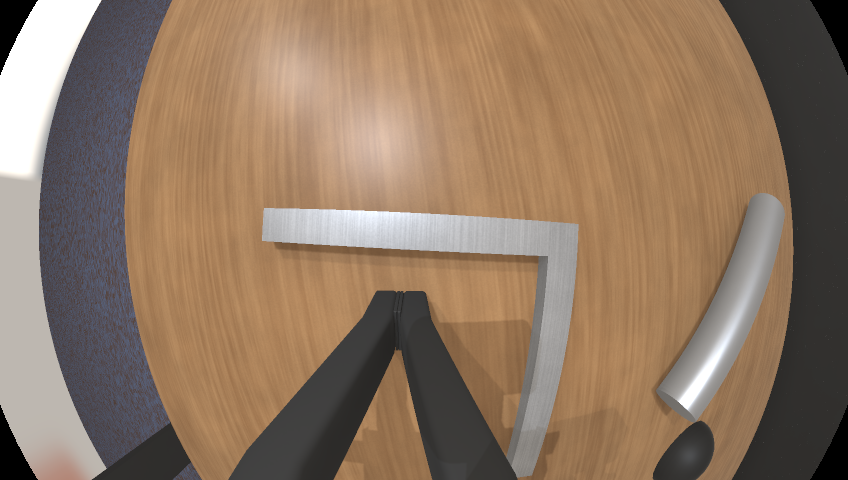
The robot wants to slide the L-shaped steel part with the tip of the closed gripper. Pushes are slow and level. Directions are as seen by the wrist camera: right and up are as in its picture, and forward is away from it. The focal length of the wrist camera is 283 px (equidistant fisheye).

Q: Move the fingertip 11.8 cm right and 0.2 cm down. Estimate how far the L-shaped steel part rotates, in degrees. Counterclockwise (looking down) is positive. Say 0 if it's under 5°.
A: 0
